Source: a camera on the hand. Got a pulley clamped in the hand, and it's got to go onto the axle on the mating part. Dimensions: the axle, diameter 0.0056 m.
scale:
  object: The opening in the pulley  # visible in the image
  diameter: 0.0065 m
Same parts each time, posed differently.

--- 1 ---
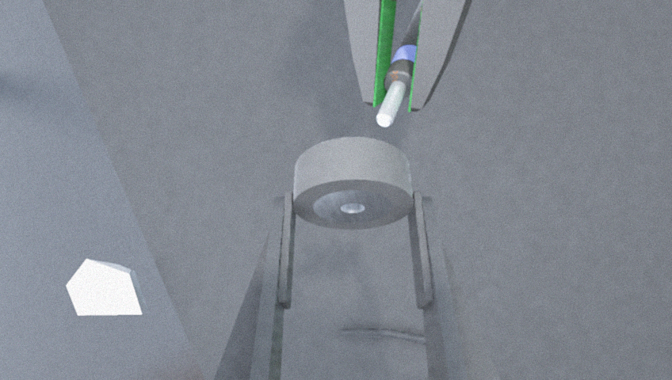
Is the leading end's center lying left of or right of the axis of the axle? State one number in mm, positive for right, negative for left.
-3.1

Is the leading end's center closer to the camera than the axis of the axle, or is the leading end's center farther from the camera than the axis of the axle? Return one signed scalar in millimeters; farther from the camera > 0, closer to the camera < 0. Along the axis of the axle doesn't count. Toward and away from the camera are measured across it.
-2.7

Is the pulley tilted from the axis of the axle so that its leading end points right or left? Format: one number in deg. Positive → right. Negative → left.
-22
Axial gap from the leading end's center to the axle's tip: 23.5 mm

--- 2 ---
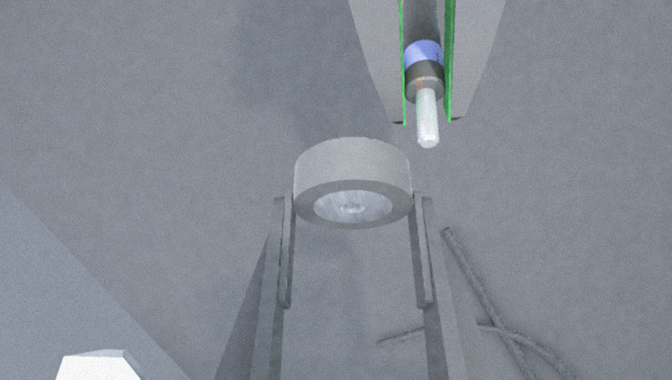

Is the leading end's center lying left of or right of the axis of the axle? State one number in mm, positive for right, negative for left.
-21.2

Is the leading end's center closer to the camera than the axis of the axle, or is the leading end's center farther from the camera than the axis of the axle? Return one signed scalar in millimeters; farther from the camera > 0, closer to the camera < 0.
5.6

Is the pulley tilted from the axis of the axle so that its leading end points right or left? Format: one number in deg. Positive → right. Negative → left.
-4
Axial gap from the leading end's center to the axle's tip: 4.1 mm

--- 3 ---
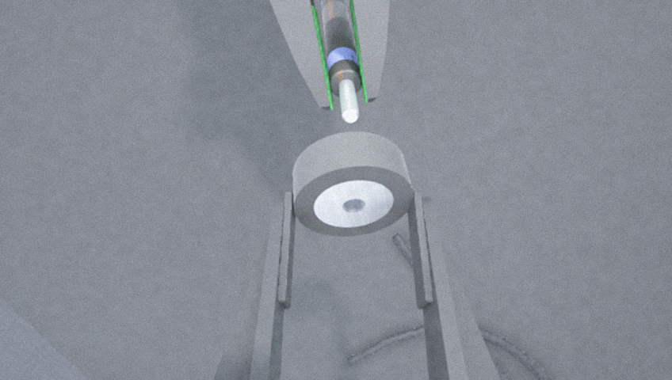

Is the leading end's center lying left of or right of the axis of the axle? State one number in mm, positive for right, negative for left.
-3.1

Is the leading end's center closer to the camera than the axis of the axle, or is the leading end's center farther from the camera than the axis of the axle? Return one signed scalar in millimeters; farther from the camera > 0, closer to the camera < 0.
0.2

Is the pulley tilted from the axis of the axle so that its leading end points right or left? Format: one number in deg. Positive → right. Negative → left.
-1
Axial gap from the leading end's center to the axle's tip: 23.0 mm

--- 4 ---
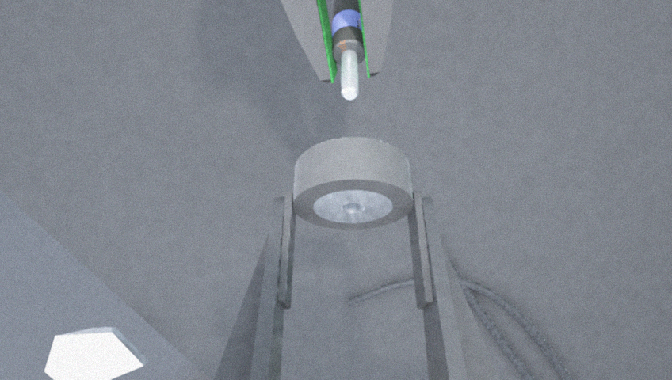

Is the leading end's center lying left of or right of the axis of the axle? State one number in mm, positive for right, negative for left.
0.0

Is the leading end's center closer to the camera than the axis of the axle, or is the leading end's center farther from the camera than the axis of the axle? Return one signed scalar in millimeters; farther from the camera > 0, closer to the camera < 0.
0.0

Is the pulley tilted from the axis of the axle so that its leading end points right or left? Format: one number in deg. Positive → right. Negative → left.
0
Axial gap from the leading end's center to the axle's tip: 27.5 mm

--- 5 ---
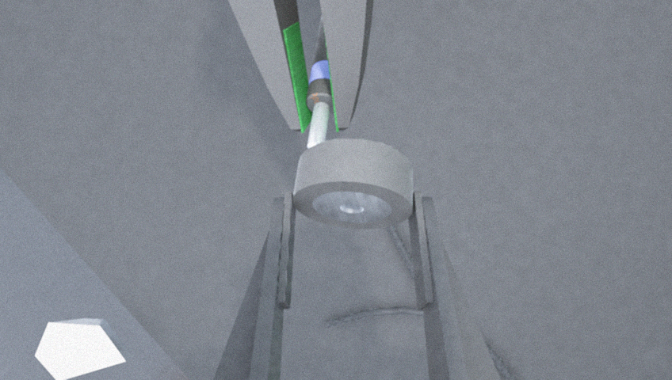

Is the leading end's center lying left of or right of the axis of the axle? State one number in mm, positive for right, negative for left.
12.9

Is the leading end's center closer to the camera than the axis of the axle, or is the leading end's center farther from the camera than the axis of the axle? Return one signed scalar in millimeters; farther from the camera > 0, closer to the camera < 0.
-11.1

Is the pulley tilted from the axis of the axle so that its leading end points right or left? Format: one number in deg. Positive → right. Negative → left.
-1
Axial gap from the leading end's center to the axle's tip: 11.6 mm

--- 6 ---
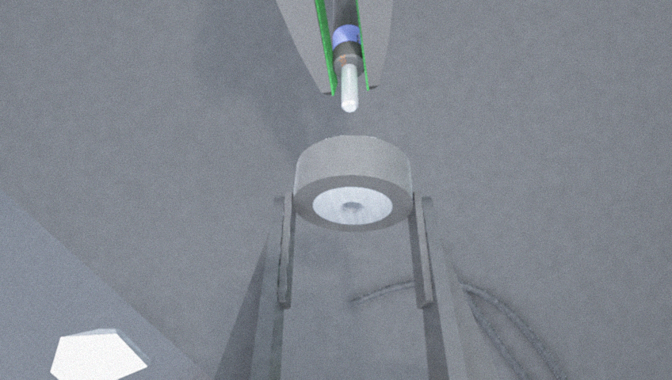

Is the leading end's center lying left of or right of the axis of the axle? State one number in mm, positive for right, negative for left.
0.5

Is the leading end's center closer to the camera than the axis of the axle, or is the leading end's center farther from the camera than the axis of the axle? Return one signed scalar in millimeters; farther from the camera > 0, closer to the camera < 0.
-5.2

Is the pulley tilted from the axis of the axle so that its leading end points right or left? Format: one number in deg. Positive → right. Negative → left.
2
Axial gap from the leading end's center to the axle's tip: 27.0 mm
